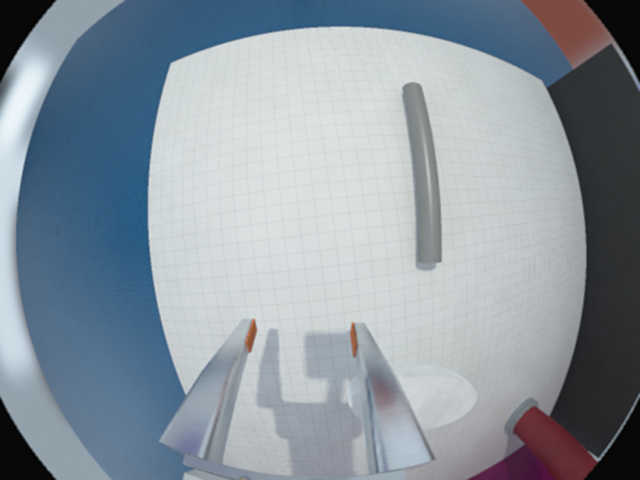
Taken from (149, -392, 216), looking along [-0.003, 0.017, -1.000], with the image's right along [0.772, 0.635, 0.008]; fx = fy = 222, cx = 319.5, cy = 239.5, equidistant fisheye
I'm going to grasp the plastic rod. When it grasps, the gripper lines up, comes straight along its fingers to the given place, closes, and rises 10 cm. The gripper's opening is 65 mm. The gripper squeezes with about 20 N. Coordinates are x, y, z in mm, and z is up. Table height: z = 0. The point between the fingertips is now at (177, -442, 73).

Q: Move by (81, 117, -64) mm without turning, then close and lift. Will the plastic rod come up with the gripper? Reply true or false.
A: true

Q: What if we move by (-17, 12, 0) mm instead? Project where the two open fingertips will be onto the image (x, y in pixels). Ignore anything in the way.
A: (246, 295) and (342, 299)

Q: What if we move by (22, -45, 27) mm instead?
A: (236, 399) and (334, 407)
